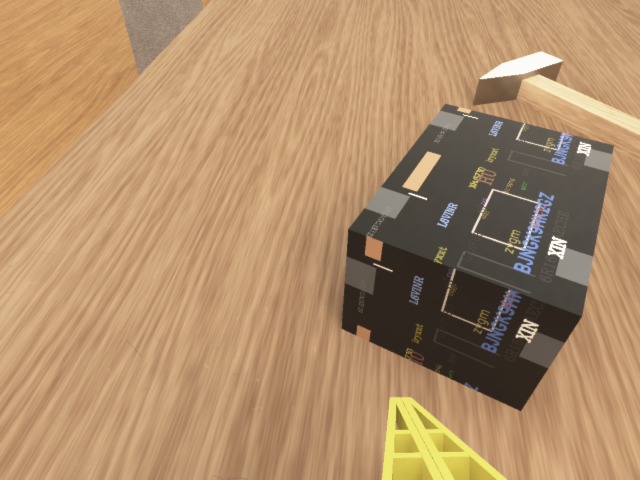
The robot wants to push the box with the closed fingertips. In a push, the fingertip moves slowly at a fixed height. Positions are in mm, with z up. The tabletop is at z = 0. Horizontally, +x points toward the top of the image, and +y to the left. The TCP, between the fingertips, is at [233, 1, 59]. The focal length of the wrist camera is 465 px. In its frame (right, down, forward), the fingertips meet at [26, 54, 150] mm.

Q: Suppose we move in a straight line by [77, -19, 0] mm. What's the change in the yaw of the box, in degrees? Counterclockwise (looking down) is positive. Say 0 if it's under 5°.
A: -8

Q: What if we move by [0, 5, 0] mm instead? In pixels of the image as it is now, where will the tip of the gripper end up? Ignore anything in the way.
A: [384, 406]

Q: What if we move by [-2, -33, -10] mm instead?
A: [495, 427]
